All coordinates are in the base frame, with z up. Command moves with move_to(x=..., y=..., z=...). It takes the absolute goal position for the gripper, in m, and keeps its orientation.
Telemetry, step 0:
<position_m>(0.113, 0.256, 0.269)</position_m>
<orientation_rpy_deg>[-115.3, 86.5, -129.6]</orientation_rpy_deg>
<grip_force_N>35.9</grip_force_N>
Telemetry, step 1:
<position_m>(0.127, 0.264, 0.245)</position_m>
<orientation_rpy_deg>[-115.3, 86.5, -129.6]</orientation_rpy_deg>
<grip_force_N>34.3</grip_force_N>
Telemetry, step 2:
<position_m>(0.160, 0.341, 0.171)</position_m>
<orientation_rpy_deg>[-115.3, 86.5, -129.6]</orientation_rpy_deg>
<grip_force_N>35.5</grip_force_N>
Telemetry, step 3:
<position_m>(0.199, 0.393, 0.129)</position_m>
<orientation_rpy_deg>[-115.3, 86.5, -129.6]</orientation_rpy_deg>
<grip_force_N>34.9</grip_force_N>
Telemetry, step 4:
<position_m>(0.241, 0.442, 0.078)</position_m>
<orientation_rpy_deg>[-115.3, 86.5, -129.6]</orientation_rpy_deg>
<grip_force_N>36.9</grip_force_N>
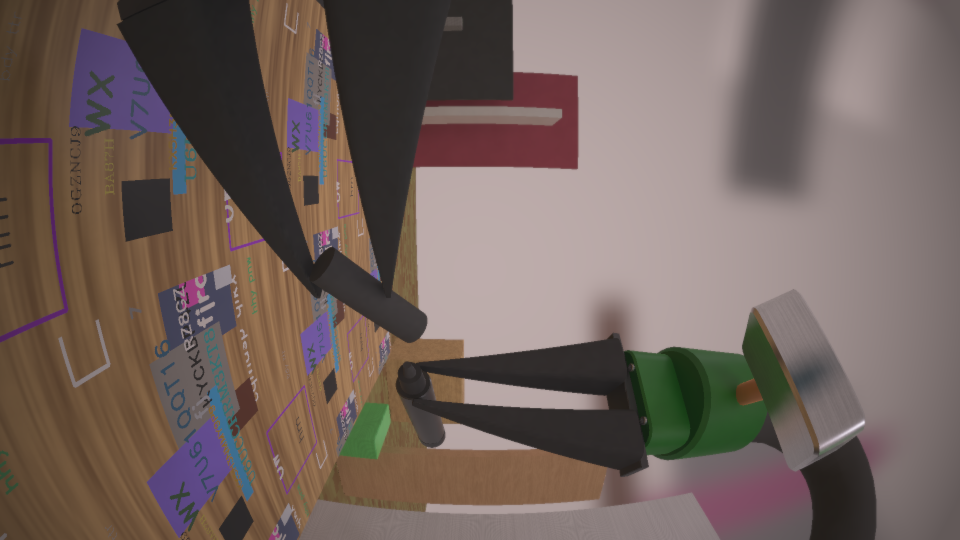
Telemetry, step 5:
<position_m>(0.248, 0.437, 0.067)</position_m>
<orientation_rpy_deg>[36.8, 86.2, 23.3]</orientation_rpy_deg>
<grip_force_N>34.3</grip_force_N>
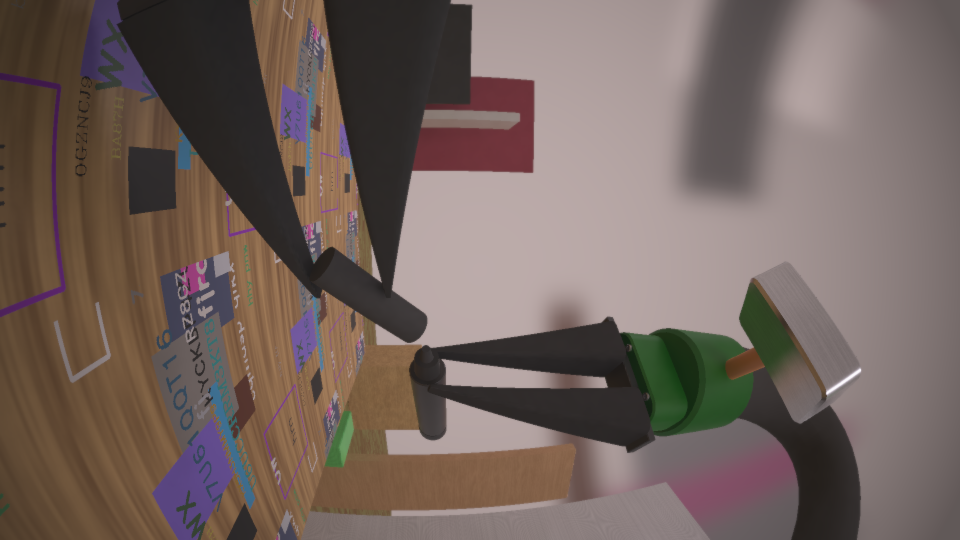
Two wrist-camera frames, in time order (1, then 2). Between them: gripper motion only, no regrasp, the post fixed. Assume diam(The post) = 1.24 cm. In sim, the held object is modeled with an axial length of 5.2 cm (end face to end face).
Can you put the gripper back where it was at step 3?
move_to(x=0.199, y=0.393, z=0.129)
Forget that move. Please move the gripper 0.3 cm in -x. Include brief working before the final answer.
Now at (0.248, 0.437, 0.067)
Move by (-0.003, 0.000, 0.000)
x: 0.248 - 0.003 = 0.245
y: 0.437 + 0.000 = 0.437
z: 0.067 + 0.000 = 0.067
=> move_to(x=0.245, y=0.437, z=0.067)
